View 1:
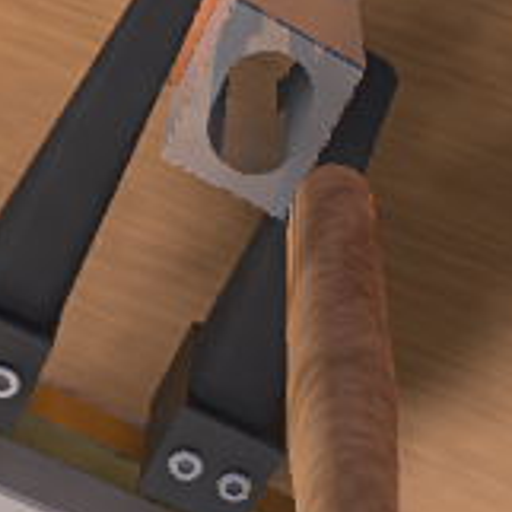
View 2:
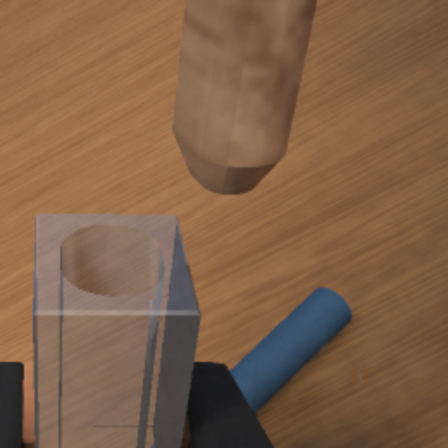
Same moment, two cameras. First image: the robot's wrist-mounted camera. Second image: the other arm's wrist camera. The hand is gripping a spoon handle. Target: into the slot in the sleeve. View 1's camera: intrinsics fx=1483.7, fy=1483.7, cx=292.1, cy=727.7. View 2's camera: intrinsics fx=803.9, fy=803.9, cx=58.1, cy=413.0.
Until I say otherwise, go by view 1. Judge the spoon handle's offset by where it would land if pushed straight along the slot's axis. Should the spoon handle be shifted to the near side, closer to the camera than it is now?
Yes
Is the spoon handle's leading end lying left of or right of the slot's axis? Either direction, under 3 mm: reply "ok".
Right
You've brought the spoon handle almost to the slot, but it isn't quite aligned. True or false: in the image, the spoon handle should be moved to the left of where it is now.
True
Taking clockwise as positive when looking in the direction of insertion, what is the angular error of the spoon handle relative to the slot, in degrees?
-17°
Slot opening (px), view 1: (261, 114)
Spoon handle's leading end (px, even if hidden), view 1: (328, 207)
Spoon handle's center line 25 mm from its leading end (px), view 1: (334, 296)
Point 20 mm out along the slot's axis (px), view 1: (258, 175)
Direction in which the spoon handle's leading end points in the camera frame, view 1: [-0.01, -0.65, 0.76]
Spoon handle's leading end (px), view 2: (221, 177)
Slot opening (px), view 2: (111, 258)
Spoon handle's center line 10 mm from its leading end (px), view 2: (237, 74)
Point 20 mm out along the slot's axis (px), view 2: (122, 74)
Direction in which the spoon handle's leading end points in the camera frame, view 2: [-0.01, 0.75, 0.67]
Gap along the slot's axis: 11 mm
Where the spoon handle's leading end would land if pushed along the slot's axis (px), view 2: (207, 270)
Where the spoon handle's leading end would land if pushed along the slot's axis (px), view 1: (326, 173)
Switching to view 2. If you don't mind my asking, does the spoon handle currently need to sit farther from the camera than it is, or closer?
farther
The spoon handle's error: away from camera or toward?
Toward the camera.
